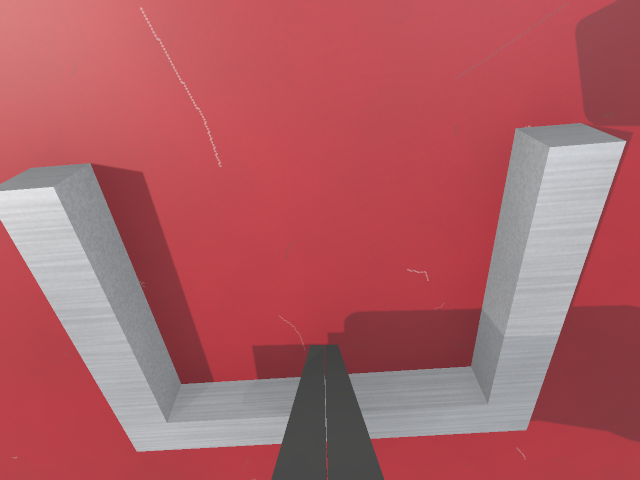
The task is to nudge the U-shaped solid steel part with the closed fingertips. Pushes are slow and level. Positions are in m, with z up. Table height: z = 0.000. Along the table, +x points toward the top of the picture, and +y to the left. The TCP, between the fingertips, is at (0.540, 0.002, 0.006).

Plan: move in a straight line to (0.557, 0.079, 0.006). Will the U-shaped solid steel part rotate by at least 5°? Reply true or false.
false
